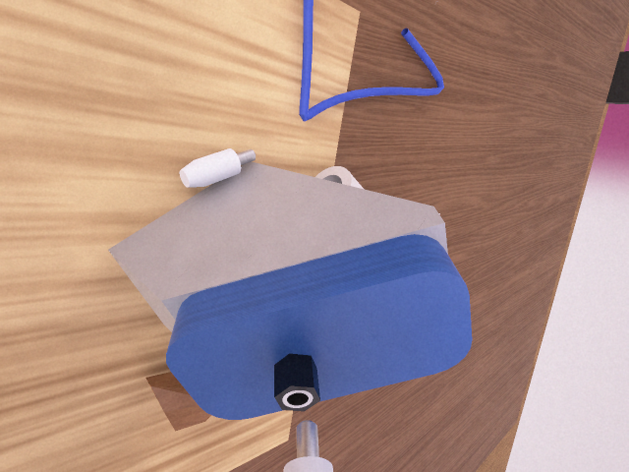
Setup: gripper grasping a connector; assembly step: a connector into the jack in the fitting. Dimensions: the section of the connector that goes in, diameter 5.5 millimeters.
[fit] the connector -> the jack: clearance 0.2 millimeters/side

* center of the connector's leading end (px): [306, 424]
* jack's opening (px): [297, 399]
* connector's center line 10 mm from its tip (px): [308, 464]
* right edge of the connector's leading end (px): [314, 423]
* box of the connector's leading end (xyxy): [299, 420, 314, 428]
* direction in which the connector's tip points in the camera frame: [-0.05, -0.56, 0.83]
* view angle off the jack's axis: 57°
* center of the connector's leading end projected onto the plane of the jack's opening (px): [305, 402]
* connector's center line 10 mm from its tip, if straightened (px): [309, 464]

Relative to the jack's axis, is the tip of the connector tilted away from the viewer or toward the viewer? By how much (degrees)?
away, 1°

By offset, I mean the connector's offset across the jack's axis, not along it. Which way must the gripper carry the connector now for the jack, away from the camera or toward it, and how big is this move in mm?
Toward the camera, 2 mm.

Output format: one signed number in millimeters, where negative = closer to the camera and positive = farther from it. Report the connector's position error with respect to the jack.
2
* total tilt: 2°
